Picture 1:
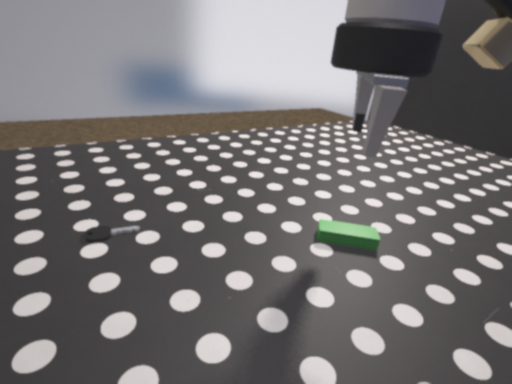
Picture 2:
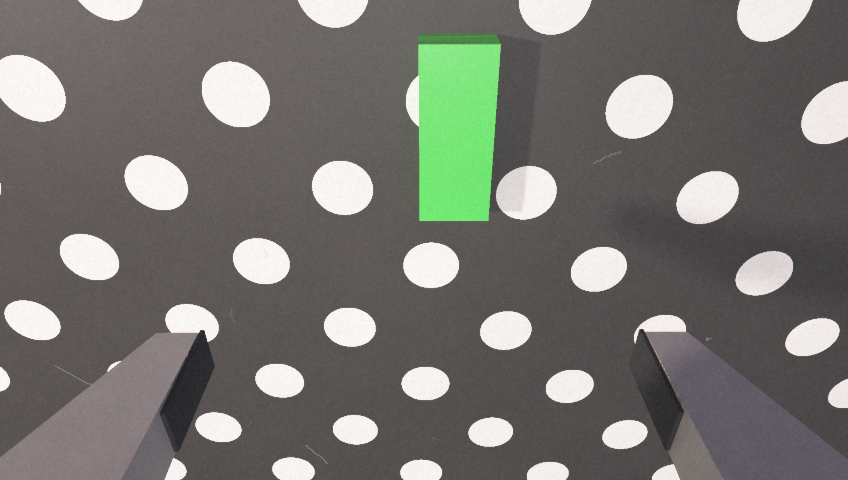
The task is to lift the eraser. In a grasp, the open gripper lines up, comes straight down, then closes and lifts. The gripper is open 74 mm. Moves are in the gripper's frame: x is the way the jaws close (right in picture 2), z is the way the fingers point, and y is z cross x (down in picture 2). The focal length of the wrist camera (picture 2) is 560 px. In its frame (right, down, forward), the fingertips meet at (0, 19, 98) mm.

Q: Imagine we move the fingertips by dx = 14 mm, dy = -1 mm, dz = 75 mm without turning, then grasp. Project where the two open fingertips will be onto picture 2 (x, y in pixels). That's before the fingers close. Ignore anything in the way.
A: (340, 161) and (598, 161)

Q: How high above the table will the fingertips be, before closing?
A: 18 mm

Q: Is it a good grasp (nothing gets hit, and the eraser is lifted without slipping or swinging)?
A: No.
